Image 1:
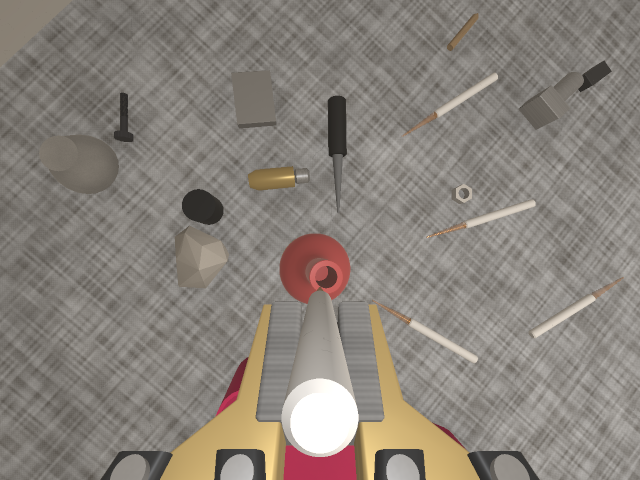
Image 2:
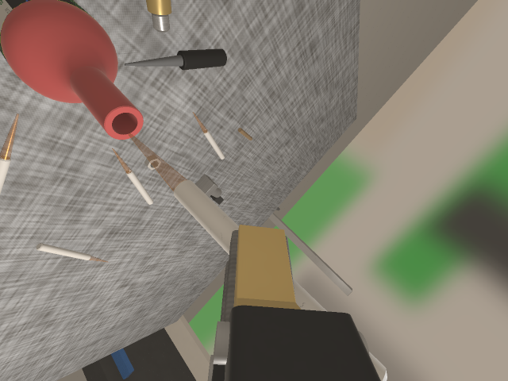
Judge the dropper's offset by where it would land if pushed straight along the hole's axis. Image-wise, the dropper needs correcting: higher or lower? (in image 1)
Higher
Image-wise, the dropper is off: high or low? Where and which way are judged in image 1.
Low
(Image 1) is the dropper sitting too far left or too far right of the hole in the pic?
too far left
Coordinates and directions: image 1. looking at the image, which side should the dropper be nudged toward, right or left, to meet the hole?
right
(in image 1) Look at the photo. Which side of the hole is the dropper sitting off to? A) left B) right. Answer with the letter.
A
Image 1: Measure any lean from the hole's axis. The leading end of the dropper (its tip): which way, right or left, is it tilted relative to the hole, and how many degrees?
Right, 5°
